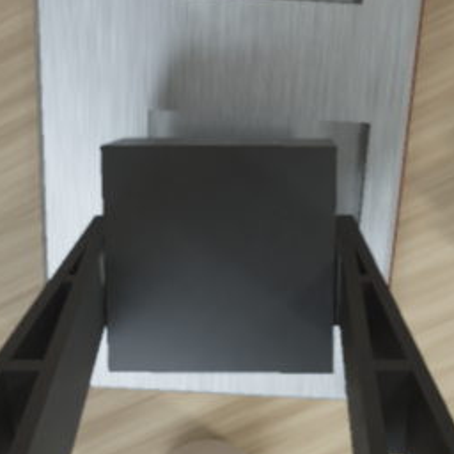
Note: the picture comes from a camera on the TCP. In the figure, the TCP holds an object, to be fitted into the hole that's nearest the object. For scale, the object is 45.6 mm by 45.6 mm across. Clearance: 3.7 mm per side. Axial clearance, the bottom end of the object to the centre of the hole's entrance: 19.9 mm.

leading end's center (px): (228, 239)
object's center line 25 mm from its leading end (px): (219, 261)
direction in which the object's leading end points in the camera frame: [0.02, -0.19, 0.98]
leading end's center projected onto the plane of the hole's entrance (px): (232, 211)
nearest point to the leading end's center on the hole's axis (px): (251, 250)
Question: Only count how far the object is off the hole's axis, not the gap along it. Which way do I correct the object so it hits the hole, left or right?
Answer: right
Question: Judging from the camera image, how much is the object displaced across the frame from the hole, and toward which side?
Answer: 6 mm toward the left
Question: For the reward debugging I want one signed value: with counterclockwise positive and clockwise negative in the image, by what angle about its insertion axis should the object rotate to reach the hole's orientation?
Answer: -3°
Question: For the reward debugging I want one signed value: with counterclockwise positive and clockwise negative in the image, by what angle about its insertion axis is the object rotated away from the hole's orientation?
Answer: 3°
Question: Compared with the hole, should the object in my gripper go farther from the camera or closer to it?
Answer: It should go farther from the camera.
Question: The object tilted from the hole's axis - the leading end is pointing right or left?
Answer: right
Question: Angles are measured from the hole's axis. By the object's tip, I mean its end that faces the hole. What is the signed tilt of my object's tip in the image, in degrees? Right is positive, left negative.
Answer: 2°
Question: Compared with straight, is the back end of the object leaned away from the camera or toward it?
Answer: Toward the camera
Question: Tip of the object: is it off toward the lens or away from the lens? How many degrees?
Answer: Away from the lens, 10°
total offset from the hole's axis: 6 mm
